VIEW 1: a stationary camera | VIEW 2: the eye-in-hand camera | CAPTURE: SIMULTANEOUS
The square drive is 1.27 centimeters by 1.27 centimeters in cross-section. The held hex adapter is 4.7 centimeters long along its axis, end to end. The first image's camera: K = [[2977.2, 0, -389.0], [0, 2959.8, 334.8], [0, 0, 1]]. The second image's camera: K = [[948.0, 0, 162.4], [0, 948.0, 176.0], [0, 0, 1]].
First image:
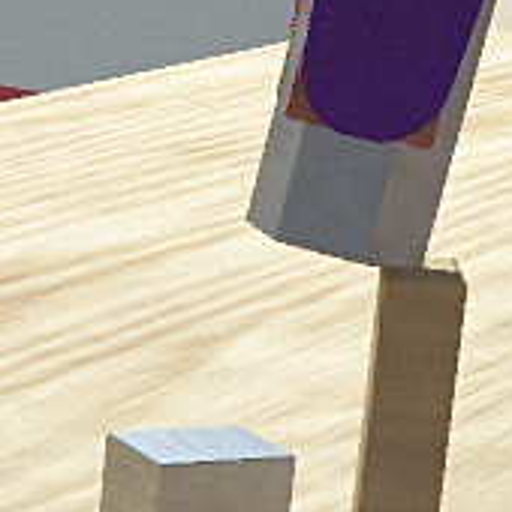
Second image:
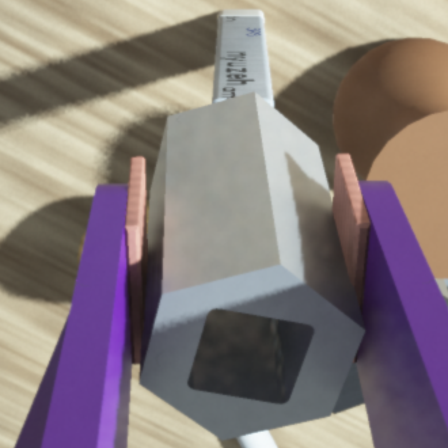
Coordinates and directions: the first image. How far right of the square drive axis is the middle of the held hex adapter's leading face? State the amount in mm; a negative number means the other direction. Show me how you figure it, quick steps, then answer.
Leading end at (332, 244), square drive at (425, 262)
Gap along the axis ≈ 2.1 mm
Pushed straight on, it lands at (330, 257)
Its miss has a component of 94.1 px left
Scale that way ≈ 6.51 px/mm
Offset = 94.1 / 6.51 = 14.5 mm
=> -14.5
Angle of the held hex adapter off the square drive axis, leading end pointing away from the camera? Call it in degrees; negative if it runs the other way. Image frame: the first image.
-4
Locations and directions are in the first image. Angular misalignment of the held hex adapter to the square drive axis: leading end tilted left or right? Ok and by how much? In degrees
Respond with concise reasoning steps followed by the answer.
Leading end at (332, 244)
10 mm back along its center line: (348, 184)
If it were straight, that would be at (339, 183)
The difference has a component of 9.5 px right
At about 6.53 px/mm, that's 9.5 / 6.53 = 1.5 mm
Its rear end leans asin(1.5 / 10) = 9° that way, so its leading end points left
=> left, 9°
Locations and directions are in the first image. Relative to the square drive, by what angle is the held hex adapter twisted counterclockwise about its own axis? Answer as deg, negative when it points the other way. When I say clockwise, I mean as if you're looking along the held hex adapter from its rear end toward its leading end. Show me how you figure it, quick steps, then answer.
Across its leading end, its midline runs from (250, 222) to (416, 267)
Matched to the square drive, that would run from (248, 225) to (416, 264)
So it's rolled about 13° clockwise
=> -13
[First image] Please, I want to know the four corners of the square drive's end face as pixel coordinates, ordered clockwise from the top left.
(388, 252), (456, 257), (462, 272), (393, 266)
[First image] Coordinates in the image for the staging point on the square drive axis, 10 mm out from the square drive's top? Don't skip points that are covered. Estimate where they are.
(432, 201)
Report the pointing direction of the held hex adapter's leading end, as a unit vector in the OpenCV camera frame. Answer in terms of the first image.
[-0.20, 0.95, 0.23]
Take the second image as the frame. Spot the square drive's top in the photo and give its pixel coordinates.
(244, 243)
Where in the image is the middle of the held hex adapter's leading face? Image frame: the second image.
(232, 167)
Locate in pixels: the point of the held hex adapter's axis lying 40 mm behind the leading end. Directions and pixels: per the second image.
(246, 323)
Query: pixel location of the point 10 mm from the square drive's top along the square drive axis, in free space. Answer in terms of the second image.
(244, 270)
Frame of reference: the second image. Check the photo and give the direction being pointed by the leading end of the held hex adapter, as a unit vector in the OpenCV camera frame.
[0.02, -0.50, 0.86]
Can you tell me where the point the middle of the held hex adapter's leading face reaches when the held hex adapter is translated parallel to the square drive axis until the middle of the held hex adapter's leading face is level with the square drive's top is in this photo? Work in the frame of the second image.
(232, 163)
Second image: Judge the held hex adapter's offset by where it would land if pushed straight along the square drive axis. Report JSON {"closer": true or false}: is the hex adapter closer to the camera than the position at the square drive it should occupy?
{"closer": true}
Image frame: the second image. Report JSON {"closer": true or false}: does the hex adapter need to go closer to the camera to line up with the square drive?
{"closer": false}
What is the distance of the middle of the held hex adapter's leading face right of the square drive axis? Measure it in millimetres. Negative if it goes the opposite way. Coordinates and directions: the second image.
-1.9
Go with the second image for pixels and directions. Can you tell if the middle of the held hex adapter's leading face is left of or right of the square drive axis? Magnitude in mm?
left, 1.9 mm
